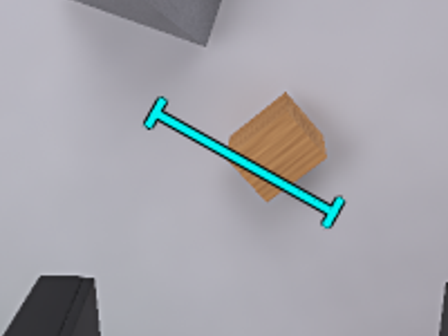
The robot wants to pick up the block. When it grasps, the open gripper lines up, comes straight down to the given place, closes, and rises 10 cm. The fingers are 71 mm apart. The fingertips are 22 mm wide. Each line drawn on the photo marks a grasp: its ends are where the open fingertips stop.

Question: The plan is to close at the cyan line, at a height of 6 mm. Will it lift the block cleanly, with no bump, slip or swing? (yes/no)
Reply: yes
